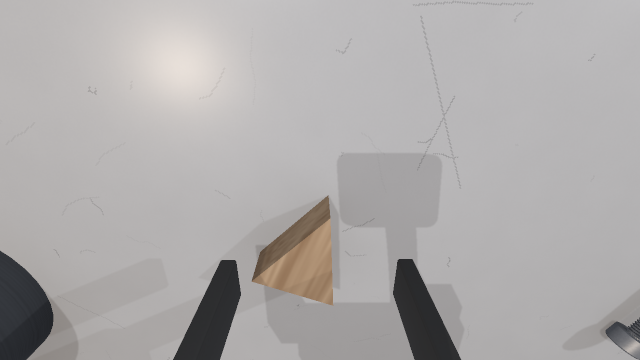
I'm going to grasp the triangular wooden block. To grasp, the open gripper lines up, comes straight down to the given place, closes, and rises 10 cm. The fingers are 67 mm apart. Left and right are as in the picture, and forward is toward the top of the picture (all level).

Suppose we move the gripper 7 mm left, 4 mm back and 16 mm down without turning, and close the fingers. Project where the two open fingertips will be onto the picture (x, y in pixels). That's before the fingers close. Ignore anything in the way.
(235, 258) and (371, 257)

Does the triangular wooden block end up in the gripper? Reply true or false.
true
